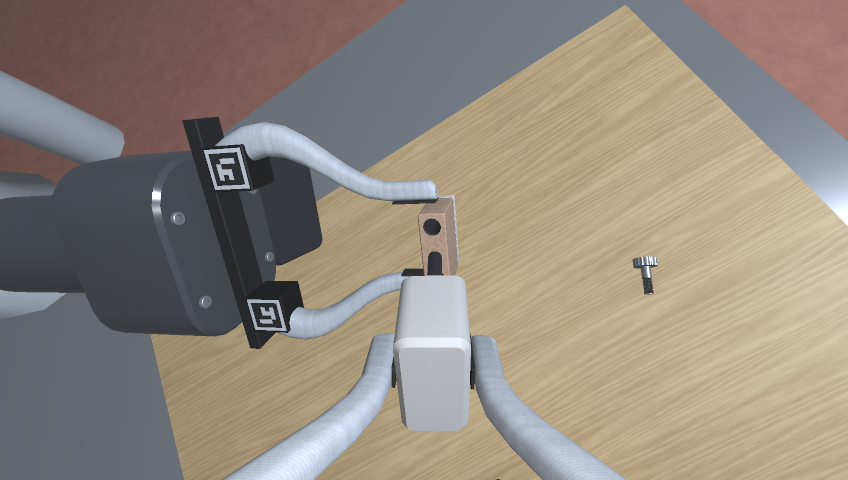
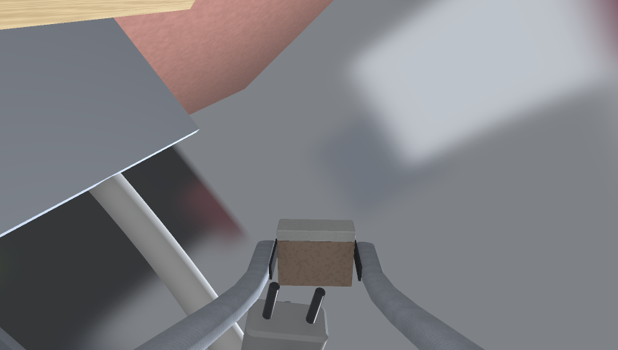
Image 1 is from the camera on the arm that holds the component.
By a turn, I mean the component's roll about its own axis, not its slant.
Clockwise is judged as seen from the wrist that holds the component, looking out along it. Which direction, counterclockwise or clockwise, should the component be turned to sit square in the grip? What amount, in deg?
clockwise, 2°
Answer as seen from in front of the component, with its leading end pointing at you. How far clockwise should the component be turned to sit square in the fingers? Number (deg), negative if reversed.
-2
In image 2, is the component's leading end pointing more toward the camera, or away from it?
toward
